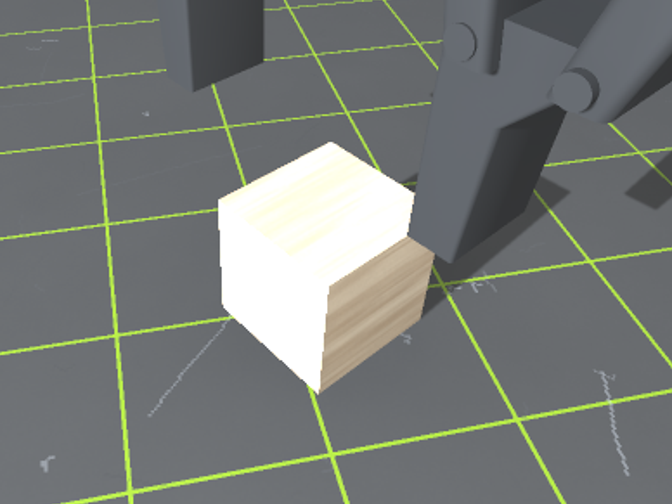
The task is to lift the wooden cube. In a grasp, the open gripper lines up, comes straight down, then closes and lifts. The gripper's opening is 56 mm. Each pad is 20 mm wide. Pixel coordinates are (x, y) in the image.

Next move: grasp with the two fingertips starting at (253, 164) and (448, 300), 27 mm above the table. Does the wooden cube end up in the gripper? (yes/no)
yes
